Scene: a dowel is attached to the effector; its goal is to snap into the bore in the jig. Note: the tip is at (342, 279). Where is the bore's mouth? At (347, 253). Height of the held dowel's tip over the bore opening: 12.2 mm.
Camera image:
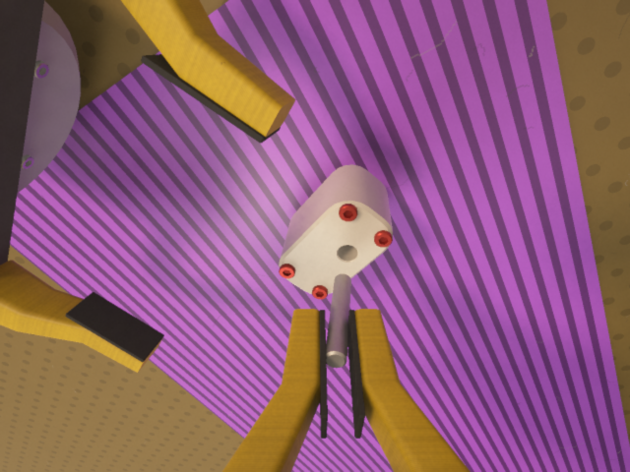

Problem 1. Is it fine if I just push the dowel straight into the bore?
Not yet. Swing the dowel's tail end 8° farther from the camera, pivoting on its tip. Shift the dowel 1 mm right and 2 mm closer to the camera. Then guide it straight in.

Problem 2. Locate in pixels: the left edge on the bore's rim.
(337, 253)

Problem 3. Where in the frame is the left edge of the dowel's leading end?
(336, 279)

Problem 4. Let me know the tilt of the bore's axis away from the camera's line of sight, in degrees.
38°

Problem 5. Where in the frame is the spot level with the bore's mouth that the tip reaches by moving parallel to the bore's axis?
(343, 258)

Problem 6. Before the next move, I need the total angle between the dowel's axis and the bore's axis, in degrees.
8°
